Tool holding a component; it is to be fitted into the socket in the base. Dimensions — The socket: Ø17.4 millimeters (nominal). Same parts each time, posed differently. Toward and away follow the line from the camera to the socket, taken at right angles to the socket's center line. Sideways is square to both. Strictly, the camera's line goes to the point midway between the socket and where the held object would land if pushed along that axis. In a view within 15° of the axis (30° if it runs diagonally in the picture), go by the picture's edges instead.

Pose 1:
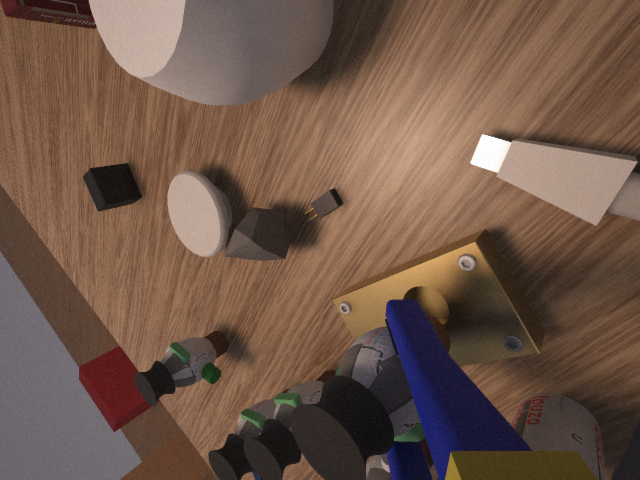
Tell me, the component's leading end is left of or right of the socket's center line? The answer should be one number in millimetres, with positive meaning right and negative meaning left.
6.4

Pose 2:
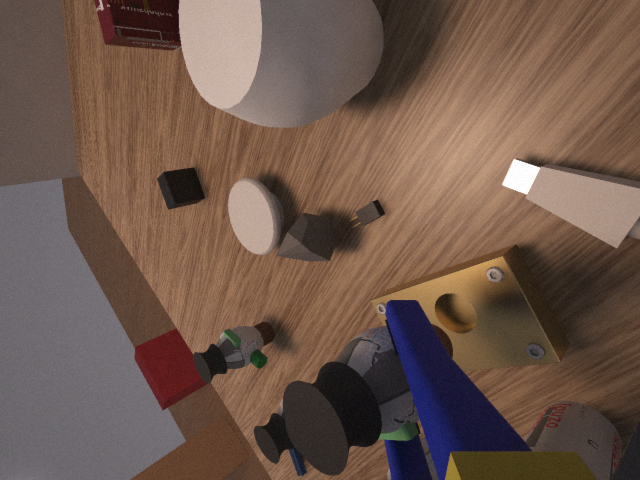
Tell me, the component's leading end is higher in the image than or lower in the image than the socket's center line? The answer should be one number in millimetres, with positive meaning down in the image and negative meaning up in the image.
2.4

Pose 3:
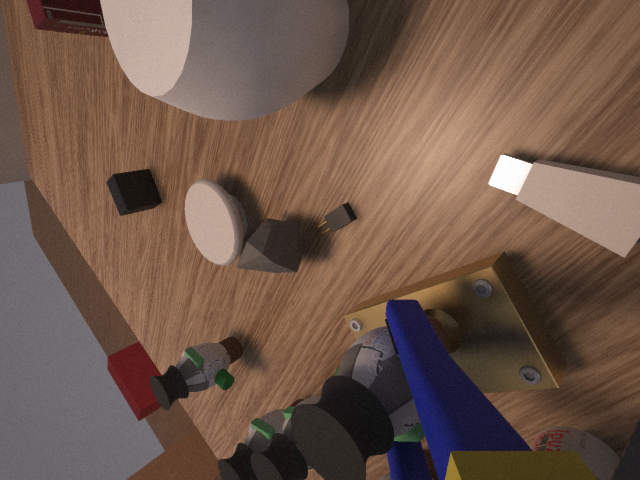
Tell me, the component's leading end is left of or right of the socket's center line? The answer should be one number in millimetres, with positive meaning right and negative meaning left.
-1.6

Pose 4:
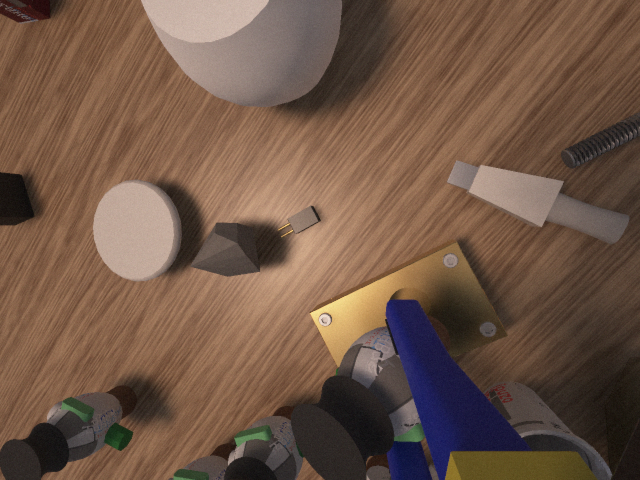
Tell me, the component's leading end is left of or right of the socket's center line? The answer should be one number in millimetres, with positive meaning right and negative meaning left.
6.5

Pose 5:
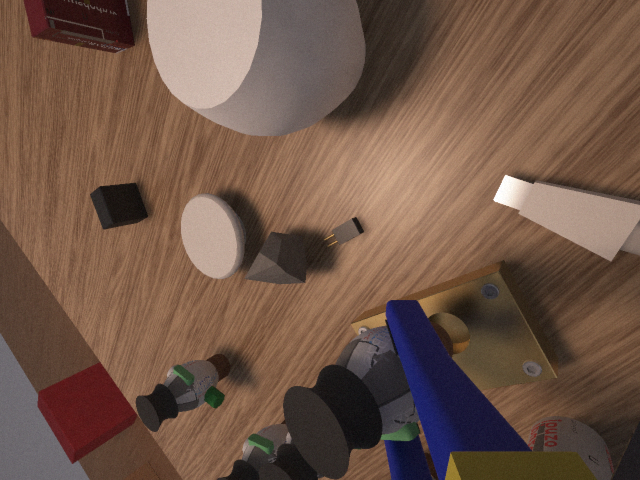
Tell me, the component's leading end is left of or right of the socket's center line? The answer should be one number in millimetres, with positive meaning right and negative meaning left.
-0.8

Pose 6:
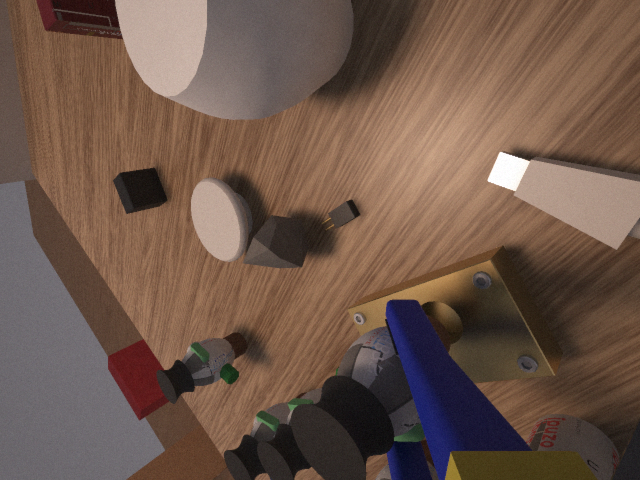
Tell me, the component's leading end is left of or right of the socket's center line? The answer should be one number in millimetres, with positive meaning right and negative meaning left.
0.0

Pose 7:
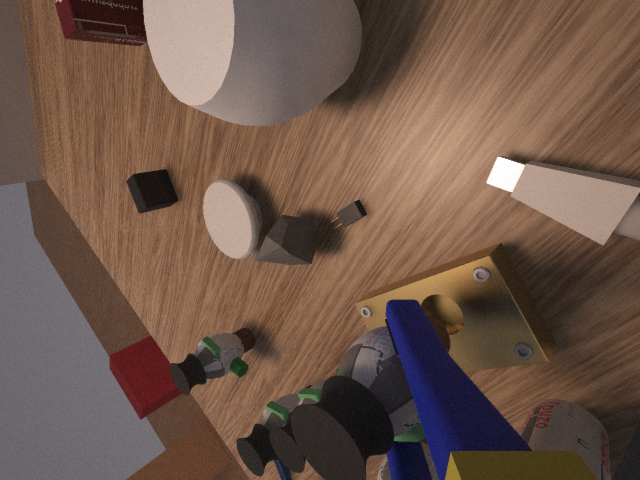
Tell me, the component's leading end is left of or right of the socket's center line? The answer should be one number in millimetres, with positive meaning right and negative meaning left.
1.3
